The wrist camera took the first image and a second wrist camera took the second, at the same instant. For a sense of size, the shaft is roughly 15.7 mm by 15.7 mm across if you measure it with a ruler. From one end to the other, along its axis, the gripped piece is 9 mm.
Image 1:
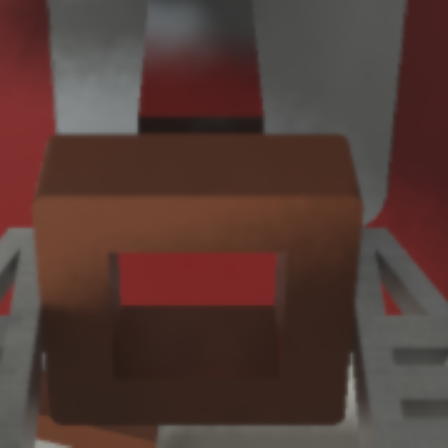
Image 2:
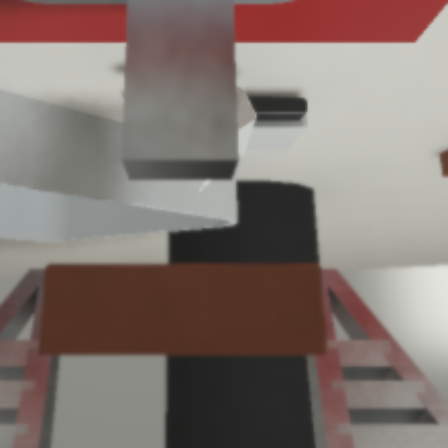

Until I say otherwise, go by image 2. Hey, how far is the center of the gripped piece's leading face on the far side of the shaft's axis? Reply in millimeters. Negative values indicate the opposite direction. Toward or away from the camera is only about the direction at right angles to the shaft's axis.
0.3

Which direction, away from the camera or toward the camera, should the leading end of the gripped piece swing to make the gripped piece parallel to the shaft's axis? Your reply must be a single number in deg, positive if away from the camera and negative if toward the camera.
0.2

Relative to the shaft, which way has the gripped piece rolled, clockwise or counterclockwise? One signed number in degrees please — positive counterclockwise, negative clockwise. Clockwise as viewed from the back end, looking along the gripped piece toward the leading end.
0.0
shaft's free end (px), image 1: [200, 166]
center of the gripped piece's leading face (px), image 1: [197, 247]
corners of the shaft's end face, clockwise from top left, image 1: [137, 116], [264, 116], [260, 214], [140, 214]
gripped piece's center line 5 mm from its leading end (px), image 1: [197, 283]
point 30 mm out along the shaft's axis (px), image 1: [201, 386]
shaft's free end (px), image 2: [180, 170]
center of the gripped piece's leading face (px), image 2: [183, 271]
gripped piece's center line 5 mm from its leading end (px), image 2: [183, 312]
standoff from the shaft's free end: 13.3 mm
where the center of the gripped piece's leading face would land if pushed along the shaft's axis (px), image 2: [183, 171]
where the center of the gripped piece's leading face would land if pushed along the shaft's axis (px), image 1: [197, 165]
